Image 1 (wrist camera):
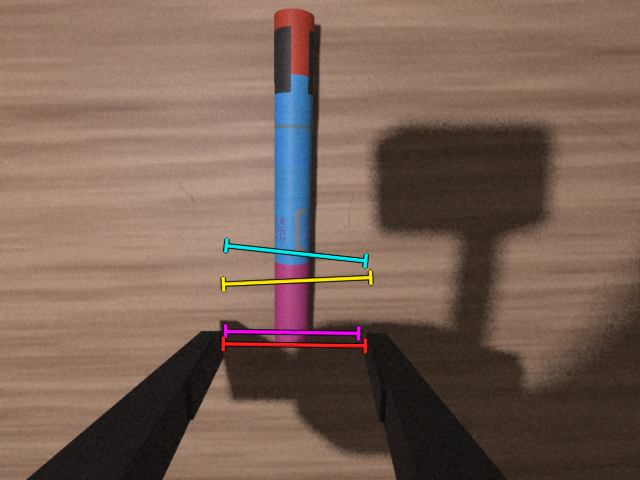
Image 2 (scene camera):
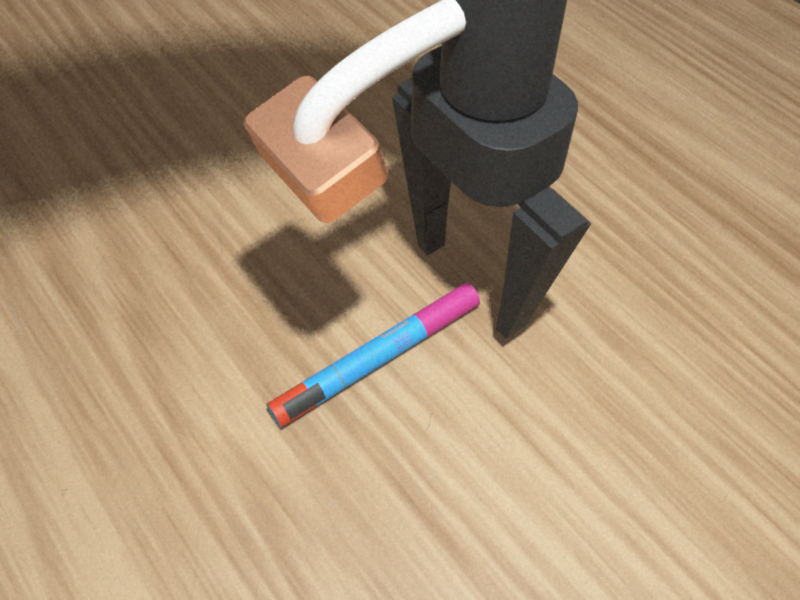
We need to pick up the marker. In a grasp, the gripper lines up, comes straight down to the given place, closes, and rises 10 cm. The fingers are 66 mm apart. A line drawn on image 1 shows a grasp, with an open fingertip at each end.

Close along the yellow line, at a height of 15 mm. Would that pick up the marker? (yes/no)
no
